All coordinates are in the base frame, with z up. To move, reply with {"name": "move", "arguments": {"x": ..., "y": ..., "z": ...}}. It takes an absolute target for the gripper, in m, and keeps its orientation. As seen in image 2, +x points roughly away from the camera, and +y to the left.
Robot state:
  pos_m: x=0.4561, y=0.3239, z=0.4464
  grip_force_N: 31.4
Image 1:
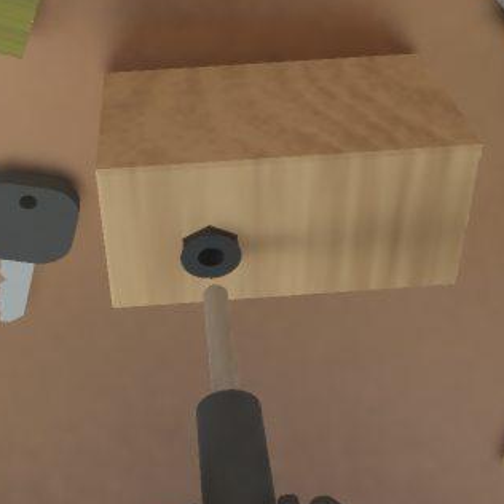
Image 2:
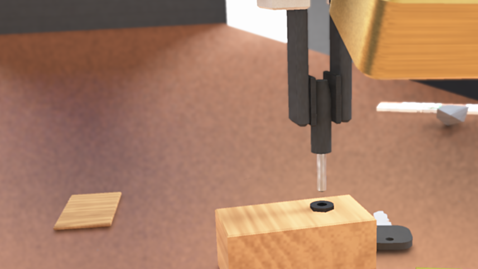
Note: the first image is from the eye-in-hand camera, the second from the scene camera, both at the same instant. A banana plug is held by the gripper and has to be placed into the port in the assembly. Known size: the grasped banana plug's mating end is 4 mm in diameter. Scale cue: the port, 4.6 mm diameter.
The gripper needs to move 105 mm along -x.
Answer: {"name": "move", "arguments": {"x": 0.3511, "y": 0.3239, "z": 0.4464}}
